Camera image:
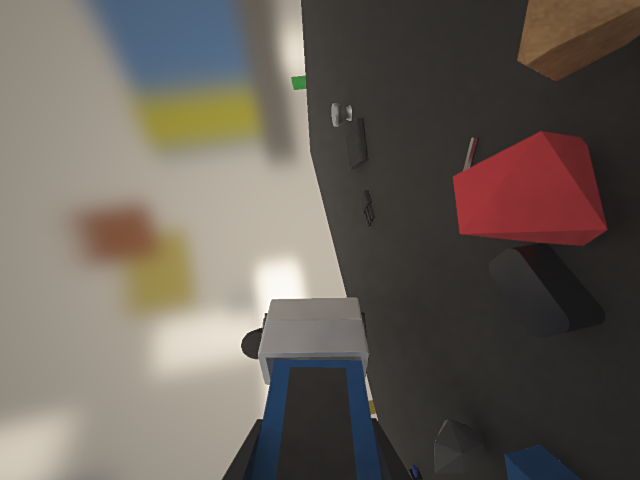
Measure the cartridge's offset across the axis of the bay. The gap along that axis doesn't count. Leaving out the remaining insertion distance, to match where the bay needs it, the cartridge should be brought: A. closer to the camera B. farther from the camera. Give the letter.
B
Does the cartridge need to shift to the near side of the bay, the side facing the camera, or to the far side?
far
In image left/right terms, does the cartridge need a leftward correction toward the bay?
Yes
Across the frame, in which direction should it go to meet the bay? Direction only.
left
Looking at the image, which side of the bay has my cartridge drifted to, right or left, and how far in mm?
Right, 2 mm
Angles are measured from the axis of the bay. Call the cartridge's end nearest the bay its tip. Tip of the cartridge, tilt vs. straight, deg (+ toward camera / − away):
-3.4°
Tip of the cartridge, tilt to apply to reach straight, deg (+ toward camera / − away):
3.4°
